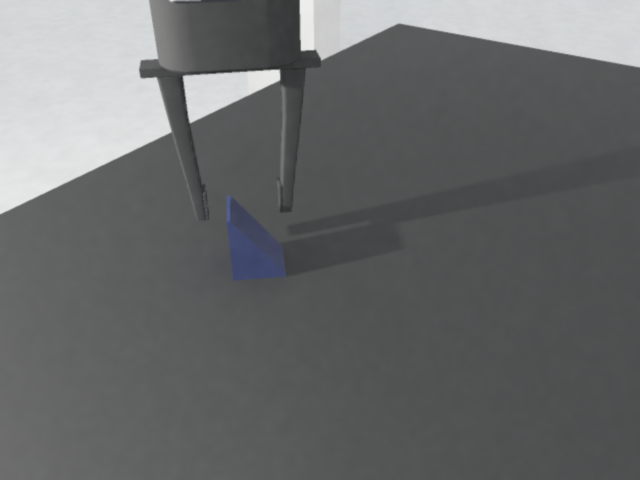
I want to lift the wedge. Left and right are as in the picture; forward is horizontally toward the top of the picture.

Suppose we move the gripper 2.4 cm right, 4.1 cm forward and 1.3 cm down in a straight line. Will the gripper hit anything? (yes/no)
no
